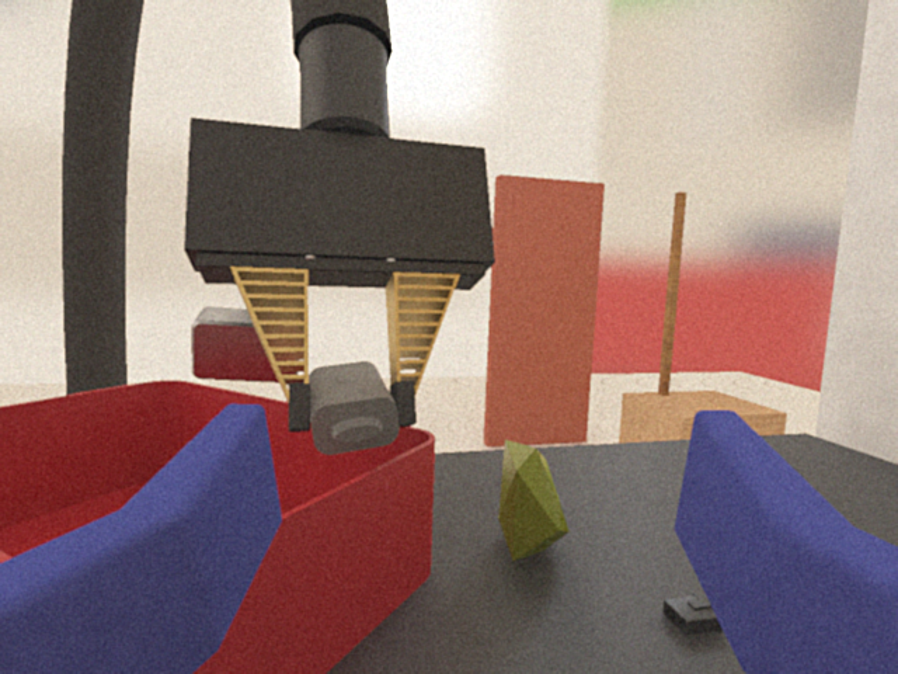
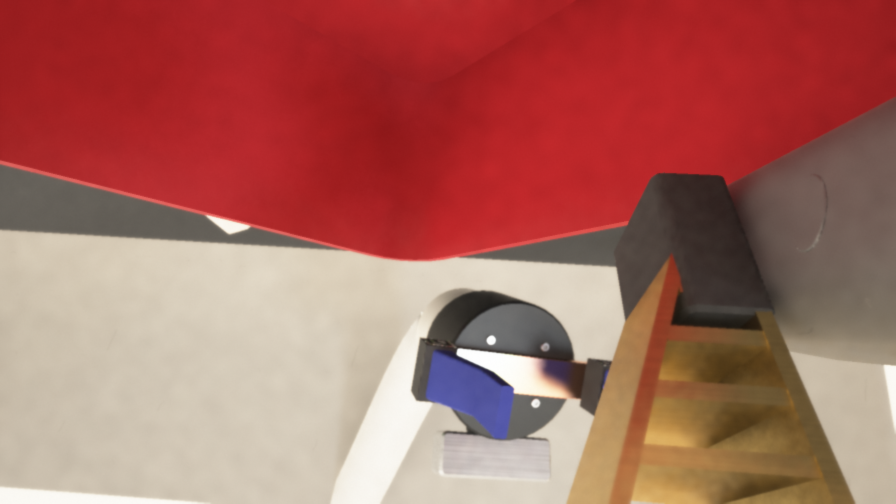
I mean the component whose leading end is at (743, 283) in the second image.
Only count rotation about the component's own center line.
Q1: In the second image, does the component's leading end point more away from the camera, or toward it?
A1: away

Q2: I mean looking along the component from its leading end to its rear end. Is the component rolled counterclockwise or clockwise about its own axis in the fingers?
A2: counterclockwise

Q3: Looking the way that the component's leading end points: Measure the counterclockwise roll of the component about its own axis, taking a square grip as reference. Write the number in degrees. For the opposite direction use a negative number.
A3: -7
